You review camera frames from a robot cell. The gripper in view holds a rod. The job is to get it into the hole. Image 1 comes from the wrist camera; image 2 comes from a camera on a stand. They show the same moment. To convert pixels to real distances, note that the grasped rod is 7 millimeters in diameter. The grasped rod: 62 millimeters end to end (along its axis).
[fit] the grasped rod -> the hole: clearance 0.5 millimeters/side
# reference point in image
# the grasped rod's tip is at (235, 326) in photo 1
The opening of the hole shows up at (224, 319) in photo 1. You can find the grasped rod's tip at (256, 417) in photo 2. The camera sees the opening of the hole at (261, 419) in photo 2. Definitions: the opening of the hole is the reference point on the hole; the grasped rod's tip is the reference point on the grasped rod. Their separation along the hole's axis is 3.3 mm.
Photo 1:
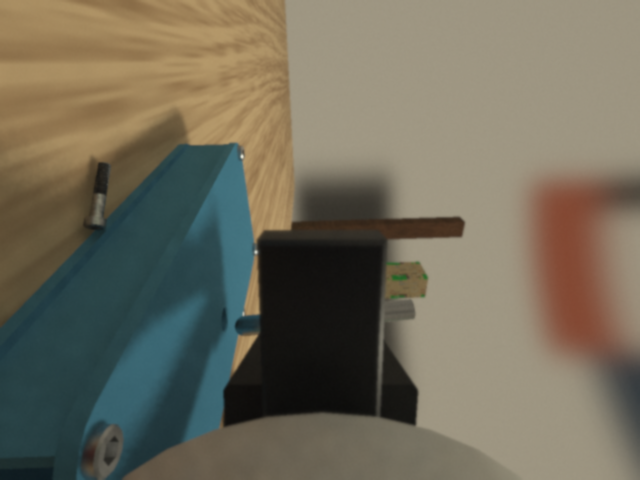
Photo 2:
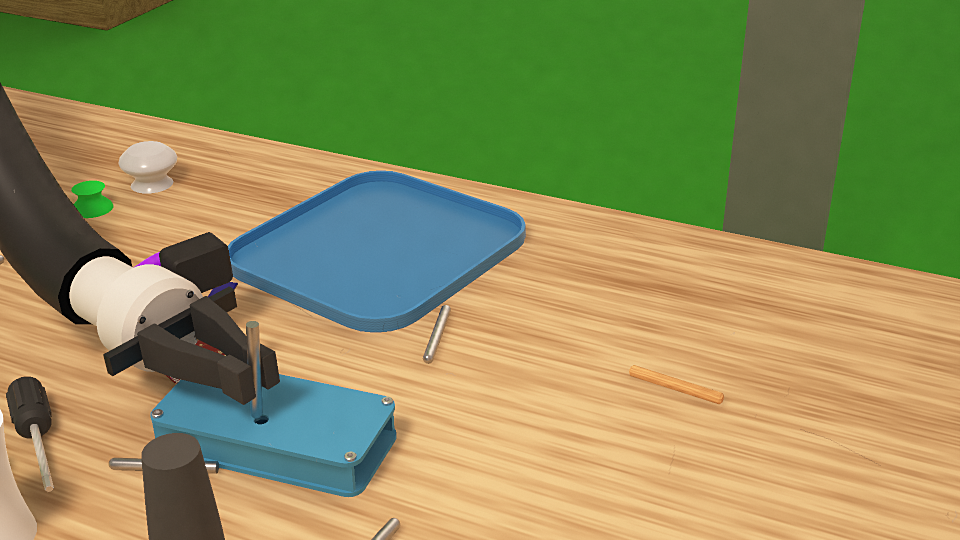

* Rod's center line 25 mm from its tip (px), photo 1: (307, 319)
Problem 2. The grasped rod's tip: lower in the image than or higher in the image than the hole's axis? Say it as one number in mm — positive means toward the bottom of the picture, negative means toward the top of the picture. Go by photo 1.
2.5
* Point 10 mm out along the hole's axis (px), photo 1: (254, 318)
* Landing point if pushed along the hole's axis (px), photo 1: (225, 327)
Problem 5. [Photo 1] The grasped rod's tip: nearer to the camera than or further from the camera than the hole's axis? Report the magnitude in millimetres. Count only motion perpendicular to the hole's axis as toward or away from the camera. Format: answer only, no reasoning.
1.2 mm further
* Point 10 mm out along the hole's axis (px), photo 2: (259, 405)
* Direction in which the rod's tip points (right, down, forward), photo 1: [-1.00, 0.09, -0.04]
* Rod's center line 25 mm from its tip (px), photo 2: (255, 380)
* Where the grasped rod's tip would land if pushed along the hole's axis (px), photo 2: (257, 421)
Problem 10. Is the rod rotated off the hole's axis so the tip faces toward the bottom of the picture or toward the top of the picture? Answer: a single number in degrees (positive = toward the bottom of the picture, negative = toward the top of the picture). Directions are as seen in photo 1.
4
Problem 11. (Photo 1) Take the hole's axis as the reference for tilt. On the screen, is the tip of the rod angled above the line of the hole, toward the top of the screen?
No
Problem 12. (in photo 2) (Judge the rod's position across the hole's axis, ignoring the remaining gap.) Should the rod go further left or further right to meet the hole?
right
